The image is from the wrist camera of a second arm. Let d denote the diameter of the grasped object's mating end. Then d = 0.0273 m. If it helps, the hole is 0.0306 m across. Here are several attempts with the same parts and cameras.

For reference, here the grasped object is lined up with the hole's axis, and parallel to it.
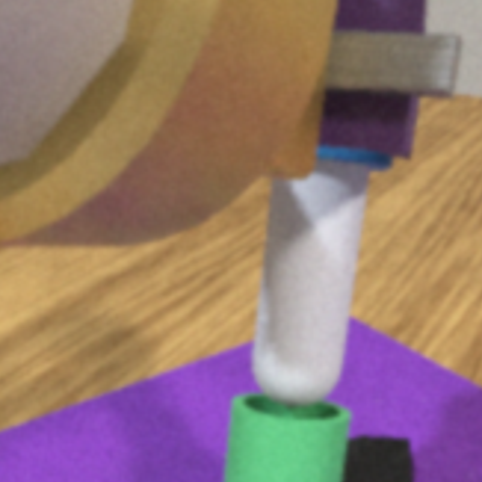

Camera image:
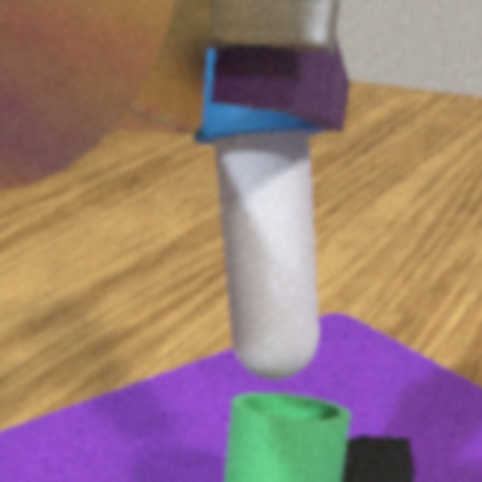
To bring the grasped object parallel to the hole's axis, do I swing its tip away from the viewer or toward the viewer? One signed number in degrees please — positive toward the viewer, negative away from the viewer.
1

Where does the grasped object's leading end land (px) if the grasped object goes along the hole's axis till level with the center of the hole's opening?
(275, 400)

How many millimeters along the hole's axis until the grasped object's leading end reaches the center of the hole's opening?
7.4 mm

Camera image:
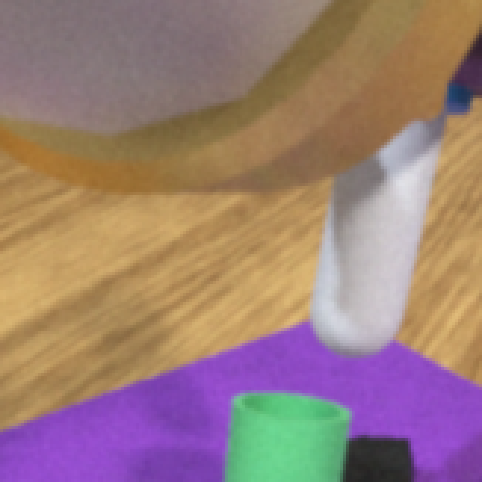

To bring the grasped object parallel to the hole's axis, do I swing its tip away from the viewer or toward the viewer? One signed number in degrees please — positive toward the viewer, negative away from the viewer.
1

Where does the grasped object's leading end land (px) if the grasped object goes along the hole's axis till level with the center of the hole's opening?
(339, 412)

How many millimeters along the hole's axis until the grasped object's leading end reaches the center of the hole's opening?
17.6 mm

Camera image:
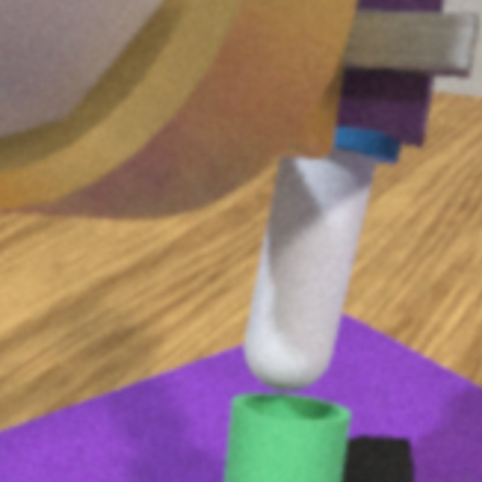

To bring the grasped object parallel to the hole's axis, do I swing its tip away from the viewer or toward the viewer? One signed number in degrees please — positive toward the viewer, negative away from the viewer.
1

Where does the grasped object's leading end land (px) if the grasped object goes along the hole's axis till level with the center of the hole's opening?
(277, 402)

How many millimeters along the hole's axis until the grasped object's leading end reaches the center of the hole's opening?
4.5 mm

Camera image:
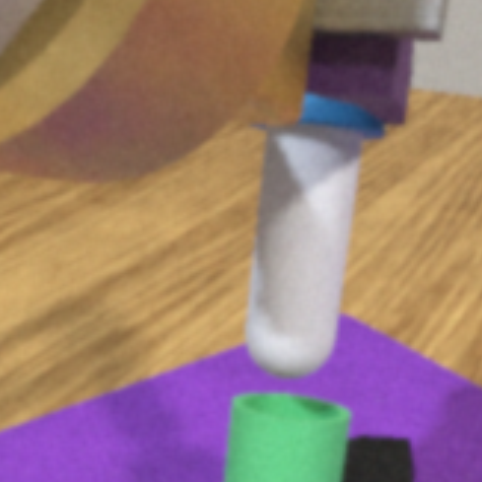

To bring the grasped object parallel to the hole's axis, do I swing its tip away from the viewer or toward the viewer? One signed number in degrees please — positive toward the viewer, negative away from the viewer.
0

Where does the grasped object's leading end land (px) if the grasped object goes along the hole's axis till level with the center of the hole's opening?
(281, 404)

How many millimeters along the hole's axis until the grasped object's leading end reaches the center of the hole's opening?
8.8 mm

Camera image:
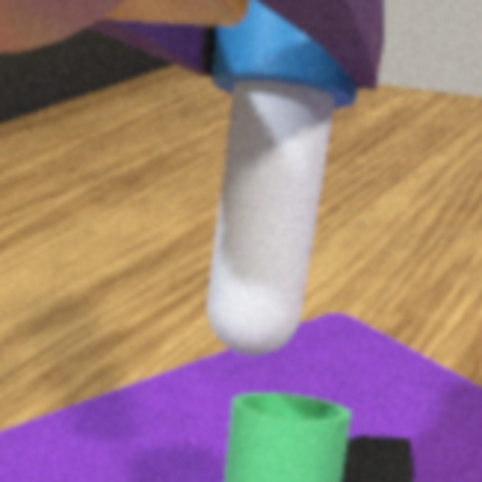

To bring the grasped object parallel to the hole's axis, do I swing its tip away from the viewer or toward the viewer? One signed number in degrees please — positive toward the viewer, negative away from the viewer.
-3

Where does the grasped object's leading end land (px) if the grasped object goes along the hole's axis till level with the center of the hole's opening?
(241, 408)

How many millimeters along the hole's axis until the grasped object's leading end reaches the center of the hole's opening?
16.4 mm
